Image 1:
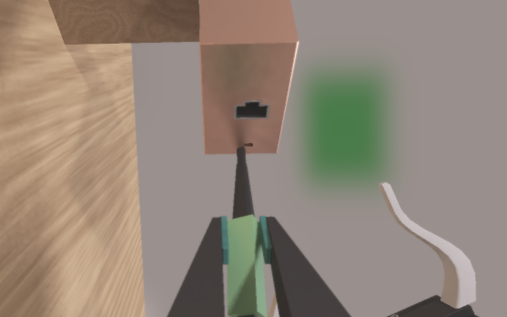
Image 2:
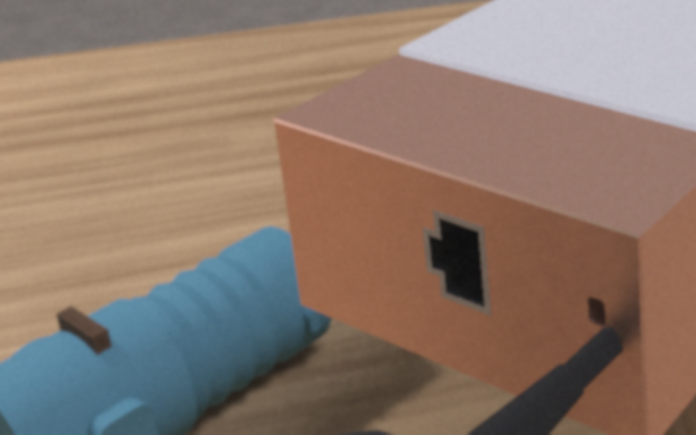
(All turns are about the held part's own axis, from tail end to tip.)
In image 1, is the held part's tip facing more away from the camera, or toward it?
away
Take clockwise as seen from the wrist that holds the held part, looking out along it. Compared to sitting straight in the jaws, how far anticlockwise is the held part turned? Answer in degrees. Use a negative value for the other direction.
27.0
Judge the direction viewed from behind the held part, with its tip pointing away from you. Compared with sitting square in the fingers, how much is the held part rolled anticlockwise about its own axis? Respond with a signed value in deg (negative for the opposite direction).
27.0
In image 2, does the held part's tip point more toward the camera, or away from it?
away
